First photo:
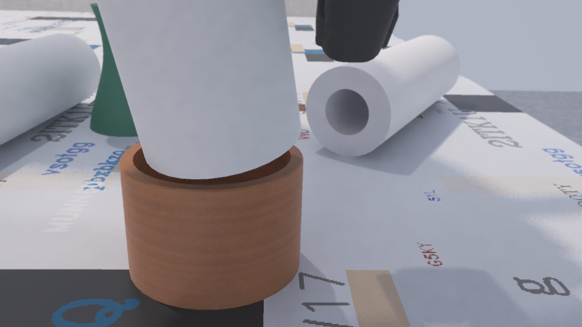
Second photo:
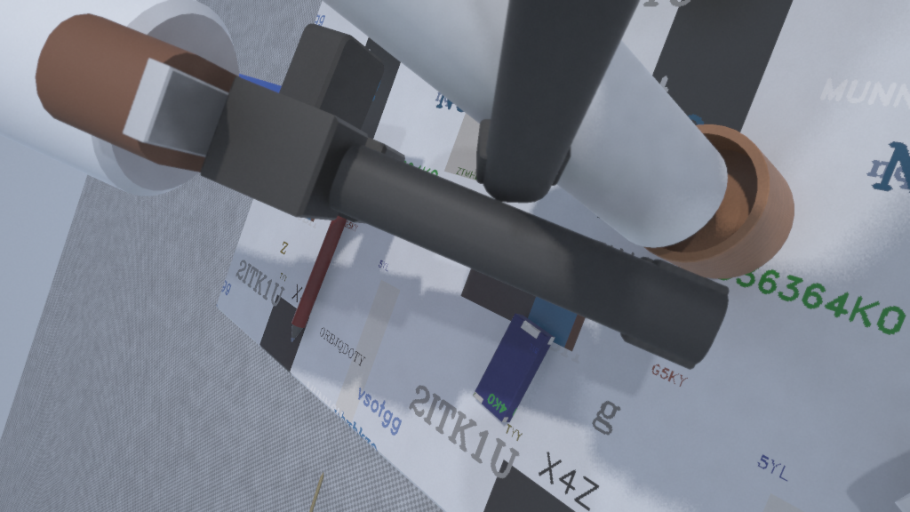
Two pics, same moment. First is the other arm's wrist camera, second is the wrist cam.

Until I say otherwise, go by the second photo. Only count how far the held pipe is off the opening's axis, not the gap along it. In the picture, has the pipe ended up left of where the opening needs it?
Yes
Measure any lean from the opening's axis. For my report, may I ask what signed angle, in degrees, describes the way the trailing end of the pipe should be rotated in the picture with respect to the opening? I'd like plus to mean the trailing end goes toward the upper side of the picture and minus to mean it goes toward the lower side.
-13°
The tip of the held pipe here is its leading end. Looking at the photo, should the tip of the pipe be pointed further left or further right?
It should be pointed further left.
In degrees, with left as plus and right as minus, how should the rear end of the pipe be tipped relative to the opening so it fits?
-4°
